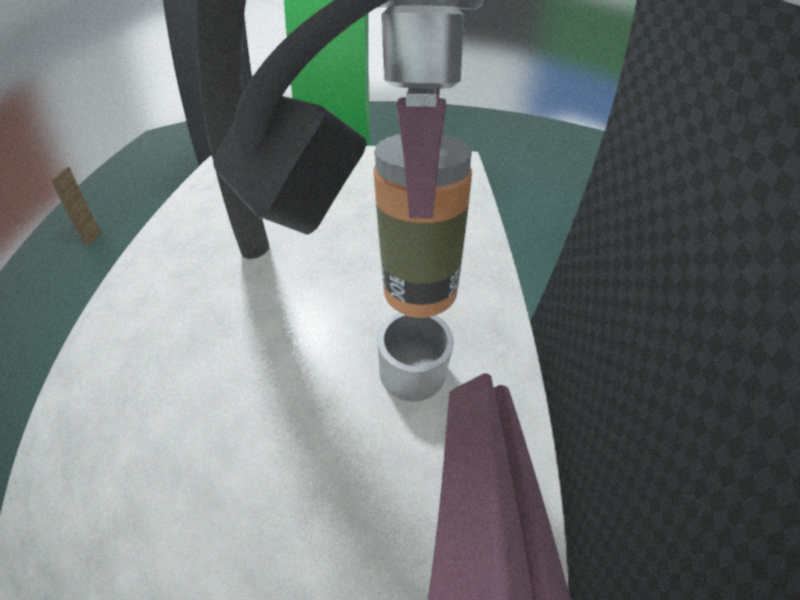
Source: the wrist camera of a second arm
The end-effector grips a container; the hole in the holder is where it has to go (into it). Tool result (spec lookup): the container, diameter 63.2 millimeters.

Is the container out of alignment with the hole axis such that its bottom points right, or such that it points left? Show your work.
Bottom at x=420, y=290
50 mm back along its center line: x=421, y=244
If it were straight, that would be at x=424, y=244
The difference has a component of 3.0 px left
At about 1.34 px/mm, that's 3.0 / 1.34 = 2.2 mm
Its upper end leans asin(2.2 / 50) = 3° that way, so its bottom points right
So: Right
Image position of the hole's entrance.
x=415, y=338
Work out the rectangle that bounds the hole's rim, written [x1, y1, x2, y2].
[383, 314, 447, 366]
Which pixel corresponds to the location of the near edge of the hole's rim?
x=413, y=366
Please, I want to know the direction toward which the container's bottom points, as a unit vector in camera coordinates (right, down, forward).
[0.02, 0.66, 0.76]
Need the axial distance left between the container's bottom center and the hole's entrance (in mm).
71.7
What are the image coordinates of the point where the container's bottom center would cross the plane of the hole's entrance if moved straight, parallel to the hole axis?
x=416, y=339
